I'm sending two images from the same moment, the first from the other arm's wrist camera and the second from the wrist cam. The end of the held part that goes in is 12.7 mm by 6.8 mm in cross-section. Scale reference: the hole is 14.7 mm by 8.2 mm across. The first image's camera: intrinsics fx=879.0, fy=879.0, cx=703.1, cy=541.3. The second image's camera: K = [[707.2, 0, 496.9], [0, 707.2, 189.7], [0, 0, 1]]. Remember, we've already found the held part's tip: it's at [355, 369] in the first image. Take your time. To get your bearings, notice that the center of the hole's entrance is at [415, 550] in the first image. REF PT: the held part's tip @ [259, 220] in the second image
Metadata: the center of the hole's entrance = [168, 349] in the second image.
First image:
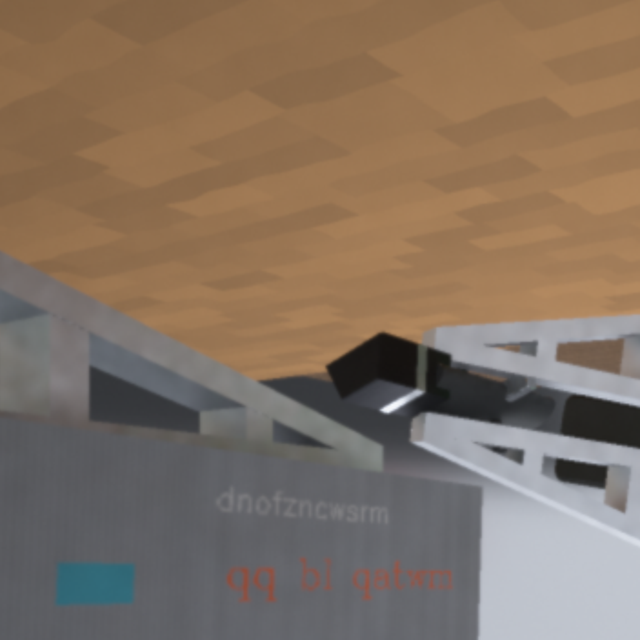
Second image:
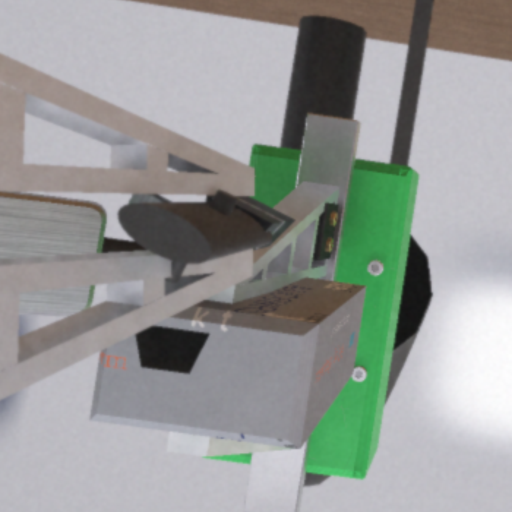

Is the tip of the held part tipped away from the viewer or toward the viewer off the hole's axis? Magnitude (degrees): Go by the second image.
Toward, 2 degrees
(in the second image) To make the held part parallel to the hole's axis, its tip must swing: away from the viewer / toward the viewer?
Away
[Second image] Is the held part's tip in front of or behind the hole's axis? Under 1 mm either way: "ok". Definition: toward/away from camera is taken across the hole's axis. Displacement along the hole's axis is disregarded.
In front
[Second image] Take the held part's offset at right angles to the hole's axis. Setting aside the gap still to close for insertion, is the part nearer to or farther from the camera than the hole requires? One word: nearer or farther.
nearer
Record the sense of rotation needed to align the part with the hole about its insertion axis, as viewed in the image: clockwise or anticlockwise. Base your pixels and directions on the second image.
anticlockwise
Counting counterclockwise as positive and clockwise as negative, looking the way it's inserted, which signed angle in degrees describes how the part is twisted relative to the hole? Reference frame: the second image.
-18°
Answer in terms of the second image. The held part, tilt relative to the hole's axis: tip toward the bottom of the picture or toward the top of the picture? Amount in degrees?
0 degrees
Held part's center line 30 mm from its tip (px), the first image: [494, 408]
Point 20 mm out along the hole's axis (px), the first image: [509, 554]
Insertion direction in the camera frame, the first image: [-0.45, -0.04, -0.89]
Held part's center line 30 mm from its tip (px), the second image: [191, 230]
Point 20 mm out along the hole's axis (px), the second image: [114, 375]
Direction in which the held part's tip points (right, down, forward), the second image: [0.00, 0.00, 1.00]
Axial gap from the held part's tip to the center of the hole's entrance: 0.0 cm
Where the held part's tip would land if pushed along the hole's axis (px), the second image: [259, 220]
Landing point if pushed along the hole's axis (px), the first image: [353, 368]
